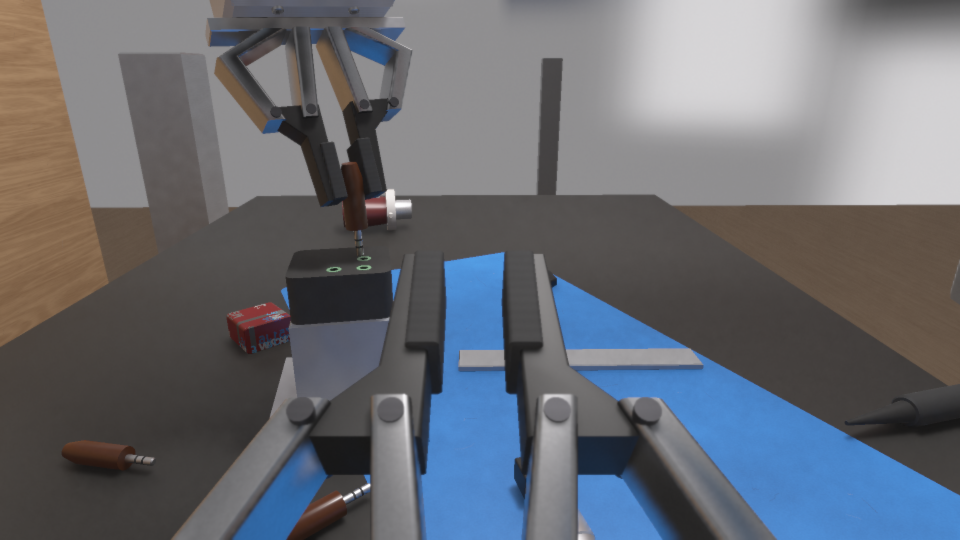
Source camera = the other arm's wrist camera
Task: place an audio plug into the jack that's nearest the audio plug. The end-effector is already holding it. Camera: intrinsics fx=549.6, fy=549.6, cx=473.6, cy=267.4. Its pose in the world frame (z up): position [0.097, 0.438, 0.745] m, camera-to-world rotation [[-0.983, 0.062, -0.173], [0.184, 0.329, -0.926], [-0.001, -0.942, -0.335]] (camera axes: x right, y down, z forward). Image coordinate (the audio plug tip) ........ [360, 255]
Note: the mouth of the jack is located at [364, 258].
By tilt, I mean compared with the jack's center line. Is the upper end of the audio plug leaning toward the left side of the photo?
Yes
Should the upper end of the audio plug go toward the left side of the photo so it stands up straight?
No
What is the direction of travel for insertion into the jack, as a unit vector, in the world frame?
[0.00, 0.00, -1.00]
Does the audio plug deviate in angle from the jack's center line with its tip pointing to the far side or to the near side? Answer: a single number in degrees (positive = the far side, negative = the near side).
1
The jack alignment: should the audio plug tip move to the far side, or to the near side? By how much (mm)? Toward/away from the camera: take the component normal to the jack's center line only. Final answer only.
1 mm to the near side
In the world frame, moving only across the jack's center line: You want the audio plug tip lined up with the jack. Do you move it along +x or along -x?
-x
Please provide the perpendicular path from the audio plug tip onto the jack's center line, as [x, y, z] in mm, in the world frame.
[-1.7, 0.6, 0.0]
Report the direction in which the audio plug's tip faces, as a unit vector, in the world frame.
[-0.04, -0.02, -1.00]
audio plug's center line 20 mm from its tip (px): [355, 215]
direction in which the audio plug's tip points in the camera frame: [0.04, 0.93, 0.36]
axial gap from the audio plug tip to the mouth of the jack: 2 mm
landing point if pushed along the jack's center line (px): [360, 258]
